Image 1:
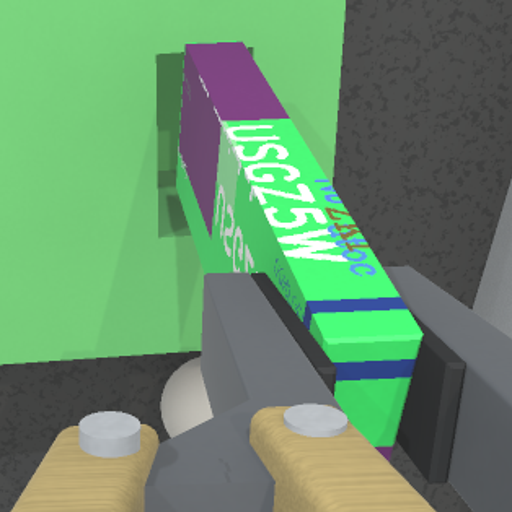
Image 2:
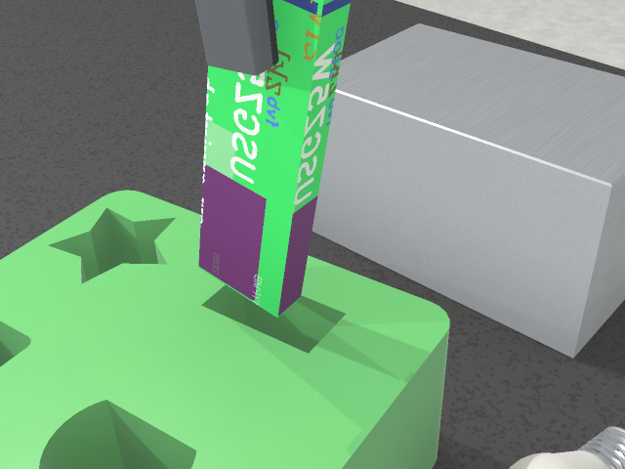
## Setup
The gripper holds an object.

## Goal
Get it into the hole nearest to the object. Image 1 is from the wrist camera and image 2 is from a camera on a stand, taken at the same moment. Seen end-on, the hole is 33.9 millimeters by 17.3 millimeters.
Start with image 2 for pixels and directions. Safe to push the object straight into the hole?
No. Swing the object's back end 8° left and 7° away from the camera, pivoting on its tip. Shift the object 5.6 mm right and 4.0 mm toward the camera. Then guide it straight in.
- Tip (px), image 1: x=207, y=116
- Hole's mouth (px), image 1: x=204, y=146
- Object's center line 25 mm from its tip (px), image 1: x=234, y=179
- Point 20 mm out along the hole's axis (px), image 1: x=224, y=175
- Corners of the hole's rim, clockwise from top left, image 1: x=156, y=54, x=253, y=47, x=247, y=231, x=158, y=237
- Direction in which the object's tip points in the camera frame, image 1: [-0.04, -0.62, 0.79]
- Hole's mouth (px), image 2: x=272, y=309
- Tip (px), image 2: x=249, y=283
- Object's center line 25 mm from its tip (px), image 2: x=257, y=208
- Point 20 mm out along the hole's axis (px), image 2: x=268, y=246
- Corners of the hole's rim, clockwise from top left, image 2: x=201, y=305, x=241, y=270, x=346, y=313, x=308, y=353
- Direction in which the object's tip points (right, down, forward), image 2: [-0.13, 0.75, 0.64]
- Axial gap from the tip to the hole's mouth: 6.0 mm
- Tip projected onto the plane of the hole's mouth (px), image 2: x=250, y=301
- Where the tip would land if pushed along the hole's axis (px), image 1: x=201, y=109
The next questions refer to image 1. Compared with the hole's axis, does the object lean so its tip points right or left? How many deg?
1° left
